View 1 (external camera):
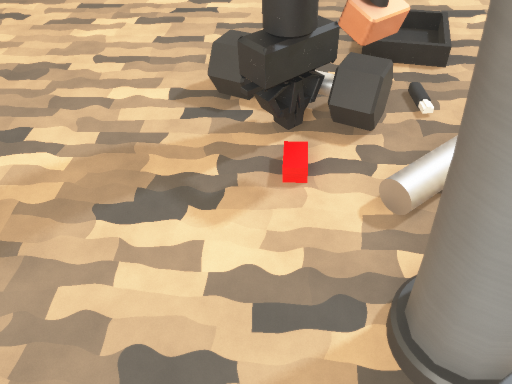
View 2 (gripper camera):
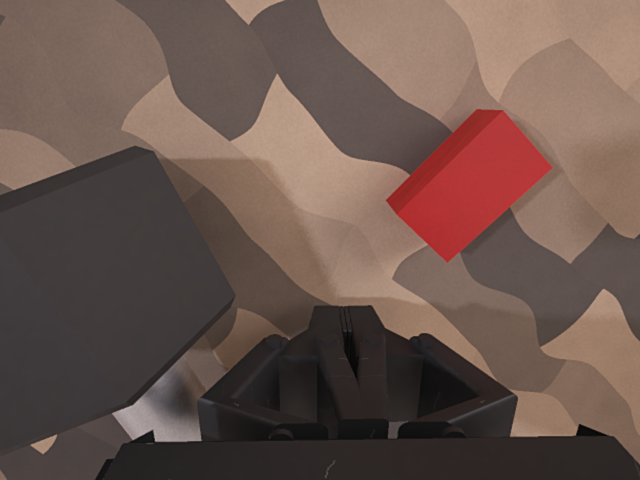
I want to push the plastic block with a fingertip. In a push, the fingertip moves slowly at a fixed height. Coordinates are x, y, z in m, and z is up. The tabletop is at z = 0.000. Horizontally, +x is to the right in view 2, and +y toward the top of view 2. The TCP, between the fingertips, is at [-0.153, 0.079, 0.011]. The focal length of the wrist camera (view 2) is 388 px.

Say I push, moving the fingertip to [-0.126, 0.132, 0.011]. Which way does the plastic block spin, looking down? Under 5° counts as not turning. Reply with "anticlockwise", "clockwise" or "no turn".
clockwise

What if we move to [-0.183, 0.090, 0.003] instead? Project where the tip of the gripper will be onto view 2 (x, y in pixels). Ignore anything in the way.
[260, 297]

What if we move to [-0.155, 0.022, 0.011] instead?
[336, 456]
